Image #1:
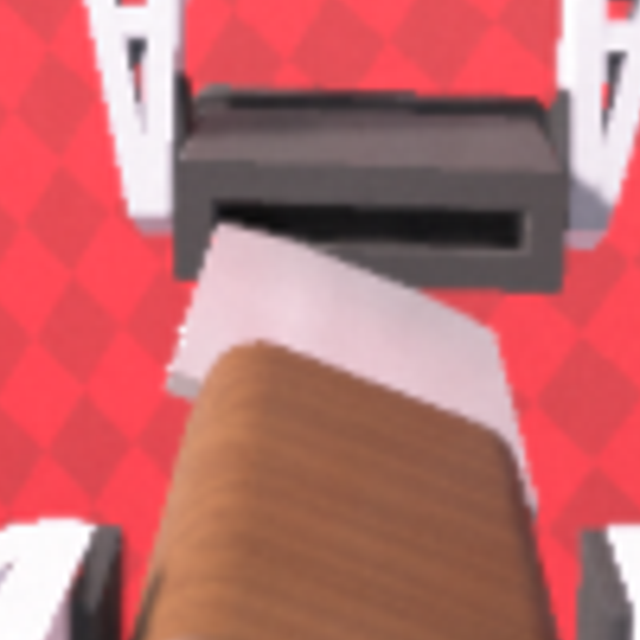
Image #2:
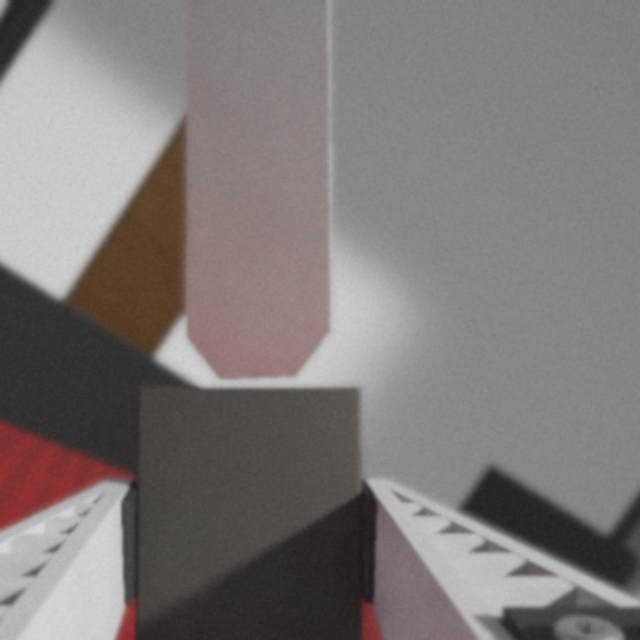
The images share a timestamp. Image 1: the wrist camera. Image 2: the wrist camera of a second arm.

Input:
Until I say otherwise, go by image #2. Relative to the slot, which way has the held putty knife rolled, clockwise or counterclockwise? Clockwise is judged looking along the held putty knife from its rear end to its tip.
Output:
clockwise
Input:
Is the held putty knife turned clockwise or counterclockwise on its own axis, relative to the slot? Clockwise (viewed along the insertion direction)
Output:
clockwise
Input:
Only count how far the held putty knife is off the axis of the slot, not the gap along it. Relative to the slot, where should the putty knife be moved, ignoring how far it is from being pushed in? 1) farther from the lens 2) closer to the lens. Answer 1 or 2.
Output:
2
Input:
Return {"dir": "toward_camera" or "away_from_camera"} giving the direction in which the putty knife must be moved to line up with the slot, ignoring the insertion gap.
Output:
{"dir": "toward_camera"}
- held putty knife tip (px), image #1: [353, 271]
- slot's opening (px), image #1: [370, 227]
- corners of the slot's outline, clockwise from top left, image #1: [216, 202], [525, 212], [523, 252], [215, 241]
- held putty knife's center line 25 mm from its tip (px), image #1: [353, 319]
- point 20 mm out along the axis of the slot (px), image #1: [371, 261]
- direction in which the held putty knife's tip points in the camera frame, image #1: [0.00, -0.20, 0.98]
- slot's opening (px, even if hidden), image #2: [248, 391]
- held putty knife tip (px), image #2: [257, 378]
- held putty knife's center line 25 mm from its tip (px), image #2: [257, 239]
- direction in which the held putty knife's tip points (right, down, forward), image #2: [0.00, 1.00, -0.06]
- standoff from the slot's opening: 0.0027 m
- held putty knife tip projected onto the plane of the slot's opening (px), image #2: [257, 393]
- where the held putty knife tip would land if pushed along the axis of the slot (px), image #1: [353, 266]
